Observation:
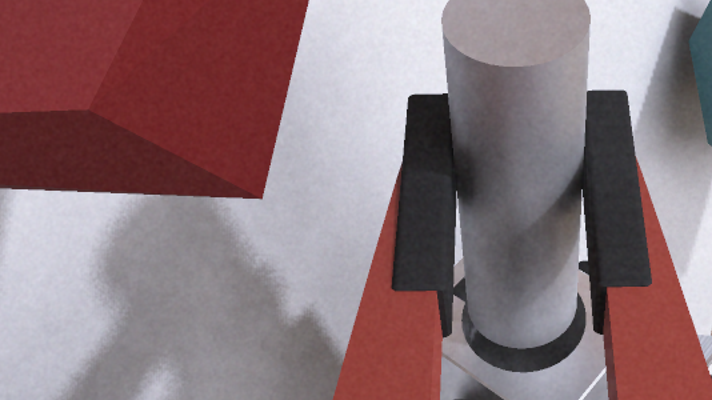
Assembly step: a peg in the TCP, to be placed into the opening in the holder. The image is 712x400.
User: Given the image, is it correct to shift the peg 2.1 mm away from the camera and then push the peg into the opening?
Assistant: No. That move goes the wrong way. Twist the peg 51° counterclockwise, as seen from its back end. Move the peg 2.1 mm towards the camera. Then guide it straight in.
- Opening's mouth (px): (523, 317)
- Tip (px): (521, 301)
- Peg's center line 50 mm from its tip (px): (517, 90)
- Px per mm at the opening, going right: 5.7
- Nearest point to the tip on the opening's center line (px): (523, 311)
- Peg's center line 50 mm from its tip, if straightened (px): (509, 97)
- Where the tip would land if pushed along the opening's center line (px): (522, 307)
